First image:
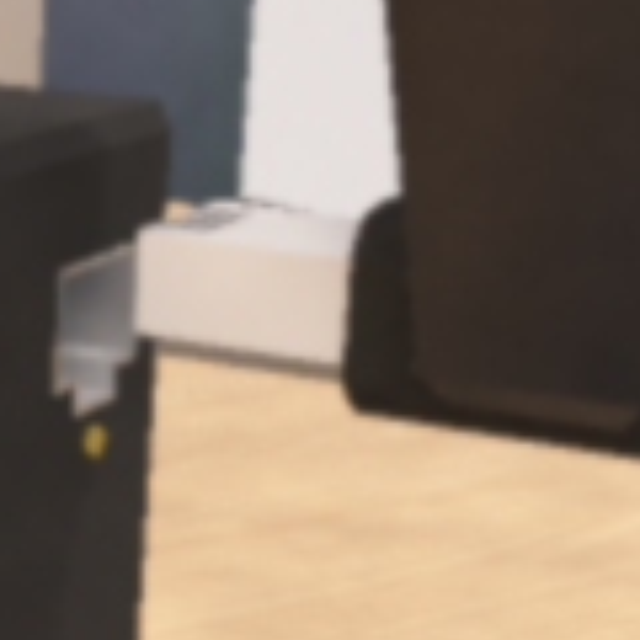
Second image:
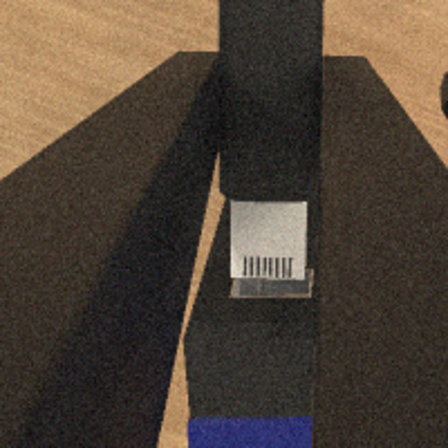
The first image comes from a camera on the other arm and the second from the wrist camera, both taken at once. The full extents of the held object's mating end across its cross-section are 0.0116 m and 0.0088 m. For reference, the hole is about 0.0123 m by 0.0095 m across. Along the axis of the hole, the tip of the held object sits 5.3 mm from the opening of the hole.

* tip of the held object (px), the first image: [174, 265]
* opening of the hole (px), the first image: [98, 315]
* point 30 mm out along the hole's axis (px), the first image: [536, 376]
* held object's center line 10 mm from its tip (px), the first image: [314, 284]
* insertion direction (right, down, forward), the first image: [-0.89, -0.19, 0.41]
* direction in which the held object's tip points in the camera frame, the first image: [-0.86, -0.20, 0.46]
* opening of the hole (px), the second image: [272, 283]
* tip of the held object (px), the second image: [268, 268]
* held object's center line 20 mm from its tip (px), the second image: [270, 154]
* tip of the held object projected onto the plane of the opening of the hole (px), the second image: [270, 297]
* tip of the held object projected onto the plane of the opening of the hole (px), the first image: [101, 255]
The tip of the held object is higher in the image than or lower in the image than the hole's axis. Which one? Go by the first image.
higher
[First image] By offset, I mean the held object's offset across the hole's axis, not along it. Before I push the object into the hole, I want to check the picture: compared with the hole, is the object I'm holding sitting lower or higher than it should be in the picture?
higher
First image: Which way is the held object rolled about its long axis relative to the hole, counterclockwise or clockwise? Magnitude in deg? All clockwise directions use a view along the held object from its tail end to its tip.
2 degrees counterclockwise
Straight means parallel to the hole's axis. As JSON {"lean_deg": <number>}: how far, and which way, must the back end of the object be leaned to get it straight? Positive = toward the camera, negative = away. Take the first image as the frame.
{"lean_deg": -3}
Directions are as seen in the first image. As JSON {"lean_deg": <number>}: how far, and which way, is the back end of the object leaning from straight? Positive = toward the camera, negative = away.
{"lean_deg": 3}
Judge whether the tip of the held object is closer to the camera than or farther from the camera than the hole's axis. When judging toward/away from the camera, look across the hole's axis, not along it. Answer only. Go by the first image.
closer
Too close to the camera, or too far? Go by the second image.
Too close.
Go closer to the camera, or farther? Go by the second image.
Farther.
